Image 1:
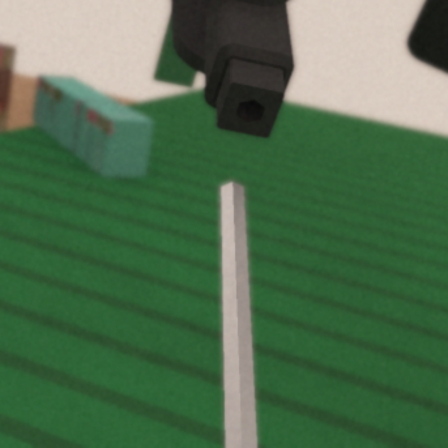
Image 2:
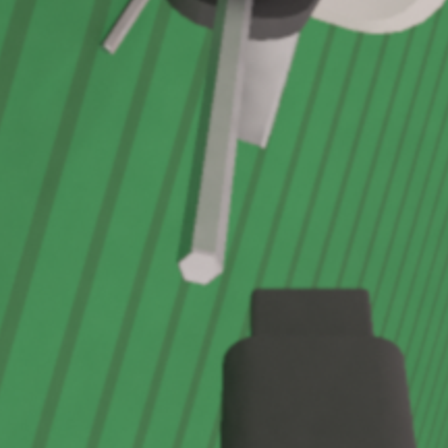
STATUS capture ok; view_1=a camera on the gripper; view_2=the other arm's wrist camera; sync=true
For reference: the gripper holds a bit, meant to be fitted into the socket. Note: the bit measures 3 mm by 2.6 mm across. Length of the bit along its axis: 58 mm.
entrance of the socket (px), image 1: (250, 111)
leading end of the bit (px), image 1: (232, 190)
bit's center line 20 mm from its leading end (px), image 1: (237, 331)
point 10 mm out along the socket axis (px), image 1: (253, 170)
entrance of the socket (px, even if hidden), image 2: (309, 331)
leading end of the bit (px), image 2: (199, 268)
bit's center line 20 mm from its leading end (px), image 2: (221, 100)
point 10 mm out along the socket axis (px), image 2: (304, 226)
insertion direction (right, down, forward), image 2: [0.00, 0.42, -0.91]
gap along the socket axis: 6.3 mm
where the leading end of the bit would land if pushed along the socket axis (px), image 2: (194, 336)
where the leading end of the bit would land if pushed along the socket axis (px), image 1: (231, 154)

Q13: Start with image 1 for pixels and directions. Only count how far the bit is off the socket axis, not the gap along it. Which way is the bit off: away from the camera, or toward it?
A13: away

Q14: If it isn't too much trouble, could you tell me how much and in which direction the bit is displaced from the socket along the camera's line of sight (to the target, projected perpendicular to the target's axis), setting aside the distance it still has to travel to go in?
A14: 6.4 mm away from the camera

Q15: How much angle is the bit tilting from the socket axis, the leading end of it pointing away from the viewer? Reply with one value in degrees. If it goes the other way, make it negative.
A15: 3

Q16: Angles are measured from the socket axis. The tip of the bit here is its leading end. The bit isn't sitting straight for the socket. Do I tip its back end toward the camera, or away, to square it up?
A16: Away

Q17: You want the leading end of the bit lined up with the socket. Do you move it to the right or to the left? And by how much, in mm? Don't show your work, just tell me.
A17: right, 2.4 mm

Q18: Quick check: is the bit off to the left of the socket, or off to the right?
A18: It's off to the left.

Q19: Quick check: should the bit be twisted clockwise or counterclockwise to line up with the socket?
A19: clockwise

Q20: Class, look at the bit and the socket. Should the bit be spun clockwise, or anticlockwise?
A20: clockwise

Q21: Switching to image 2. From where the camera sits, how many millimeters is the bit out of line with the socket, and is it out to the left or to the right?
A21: 6.8 mm, to the left
